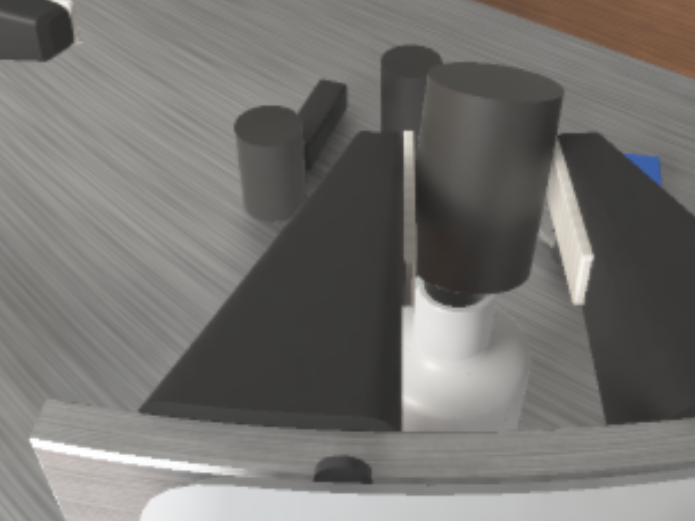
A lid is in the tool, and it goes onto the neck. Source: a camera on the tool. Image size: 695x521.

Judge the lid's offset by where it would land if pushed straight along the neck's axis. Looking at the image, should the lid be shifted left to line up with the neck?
Yes
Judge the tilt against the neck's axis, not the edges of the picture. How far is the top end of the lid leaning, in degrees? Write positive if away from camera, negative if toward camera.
+19°
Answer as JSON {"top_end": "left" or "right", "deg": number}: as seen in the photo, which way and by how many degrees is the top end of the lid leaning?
{"top_end": "right", "deg": 4}
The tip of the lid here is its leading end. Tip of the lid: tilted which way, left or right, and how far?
4° to the left
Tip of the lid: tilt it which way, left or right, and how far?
4° to the right
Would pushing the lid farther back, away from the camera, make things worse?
No
